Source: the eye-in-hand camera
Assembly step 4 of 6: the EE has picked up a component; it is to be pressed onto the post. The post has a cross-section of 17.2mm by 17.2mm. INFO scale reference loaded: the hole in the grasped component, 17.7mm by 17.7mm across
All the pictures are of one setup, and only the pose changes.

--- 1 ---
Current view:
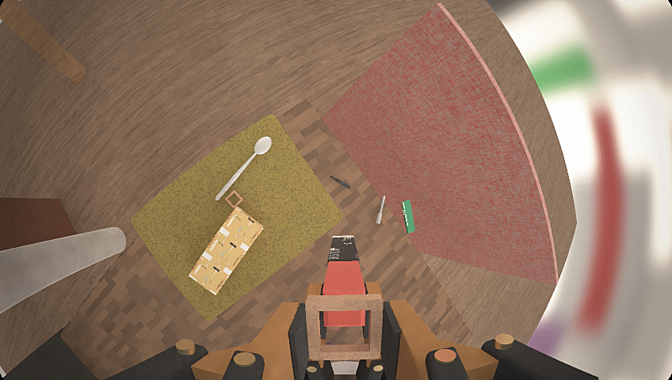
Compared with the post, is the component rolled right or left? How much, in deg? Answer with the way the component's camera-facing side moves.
0°

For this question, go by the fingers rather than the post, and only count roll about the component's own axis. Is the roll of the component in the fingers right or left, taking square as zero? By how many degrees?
0°

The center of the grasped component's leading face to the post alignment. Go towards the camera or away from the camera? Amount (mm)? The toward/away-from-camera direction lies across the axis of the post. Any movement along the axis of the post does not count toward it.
0.0 mm
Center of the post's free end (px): [344, 311]
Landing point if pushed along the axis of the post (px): [344, 311]

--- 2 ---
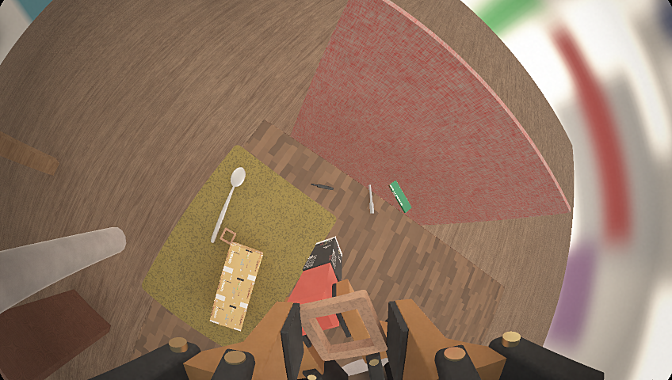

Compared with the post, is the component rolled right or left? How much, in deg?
1° left

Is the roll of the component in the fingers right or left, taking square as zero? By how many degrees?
21° left

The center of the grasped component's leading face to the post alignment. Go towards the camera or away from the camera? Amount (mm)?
5.2 mm away
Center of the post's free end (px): [312, 317]
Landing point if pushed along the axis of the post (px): [343, 310]

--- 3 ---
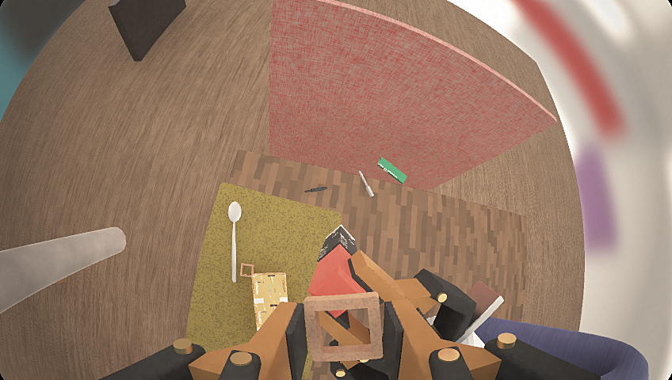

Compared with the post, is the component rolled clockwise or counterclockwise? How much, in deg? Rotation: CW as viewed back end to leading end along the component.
35° clockwise

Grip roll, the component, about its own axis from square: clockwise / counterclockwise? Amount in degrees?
5° counterclockwise

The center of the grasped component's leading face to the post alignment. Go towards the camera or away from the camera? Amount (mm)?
6.8 mm towards
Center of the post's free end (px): [336, 295]
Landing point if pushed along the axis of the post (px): [344, 309]

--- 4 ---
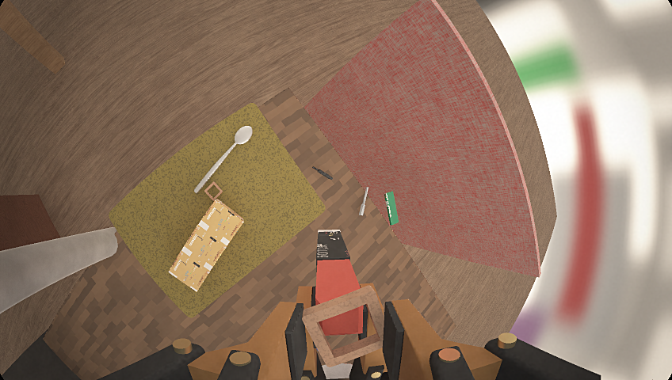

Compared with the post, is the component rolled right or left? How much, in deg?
18° left

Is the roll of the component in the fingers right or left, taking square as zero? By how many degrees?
18° left

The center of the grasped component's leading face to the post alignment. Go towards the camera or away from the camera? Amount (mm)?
2.0 mm towards
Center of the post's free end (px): [340, 319]
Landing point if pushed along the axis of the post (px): [346, 323]

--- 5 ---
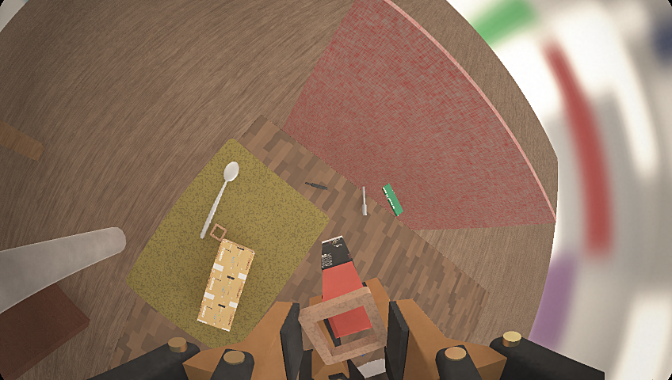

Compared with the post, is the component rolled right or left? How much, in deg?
4° left

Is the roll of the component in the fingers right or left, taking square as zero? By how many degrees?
20° left

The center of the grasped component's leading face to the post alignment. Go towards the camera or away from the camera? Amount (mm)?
1.1 mm away
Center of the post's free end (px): [350, 318]
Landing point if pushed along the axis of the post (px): [344, 317]

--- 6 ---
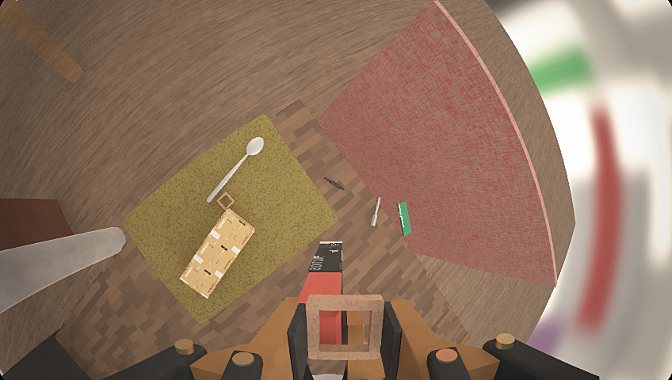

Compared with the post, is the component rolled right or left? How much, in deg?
2° right

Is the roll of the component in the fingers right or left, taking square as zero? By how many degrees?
2° right

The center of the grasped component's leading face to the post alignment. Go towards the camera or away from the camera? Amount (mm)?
3.9 mm away
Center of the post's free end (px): [317, 332]
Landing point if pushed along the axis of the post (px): [344, 325]

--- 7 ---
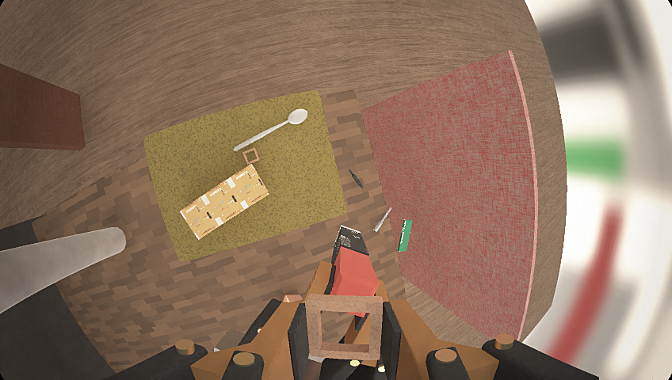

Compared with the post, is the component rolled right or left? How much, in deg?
21° left

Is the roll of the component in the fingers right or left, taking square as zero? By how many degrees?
0°

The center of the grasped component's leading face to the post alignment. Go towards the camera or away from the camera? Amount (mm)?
5.1 mm towards
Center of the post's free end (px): [352, 297]
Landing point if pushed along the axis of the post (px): [345, 308]

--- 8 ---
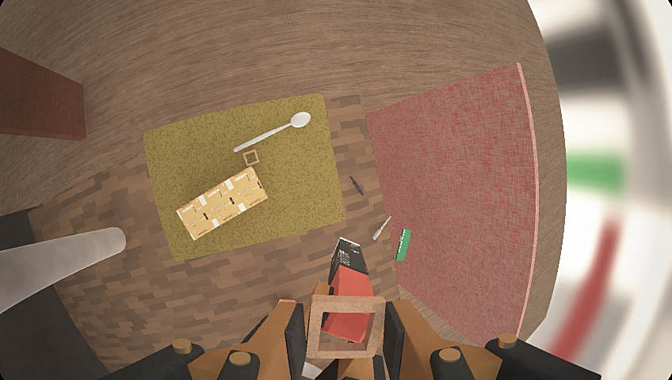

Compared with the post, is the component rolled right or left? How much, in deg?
16° left

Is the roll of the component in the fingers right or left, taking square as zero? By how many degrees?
9° right

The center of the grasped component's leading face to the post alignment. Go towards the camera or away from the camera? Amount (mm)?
3.5 mm away
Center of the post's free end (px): [350, 324]
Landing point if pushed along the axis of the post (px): [343, 317]
